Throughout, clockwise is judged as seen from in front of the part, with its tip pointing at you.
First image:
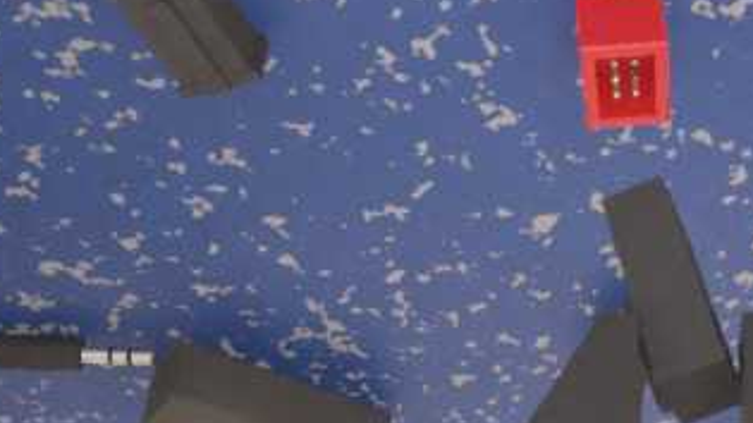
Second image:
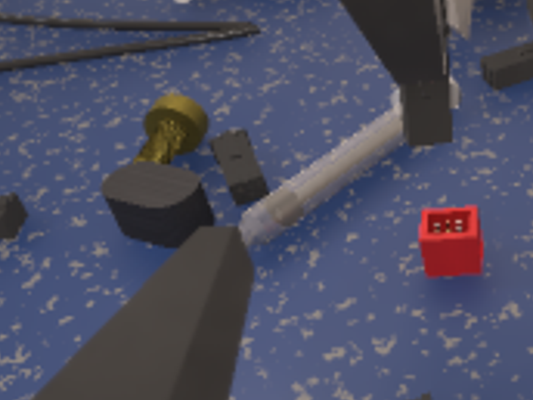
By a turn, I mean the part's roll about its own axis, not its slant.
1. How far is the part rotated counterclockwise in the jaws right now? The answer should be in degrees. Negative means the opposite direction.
-16
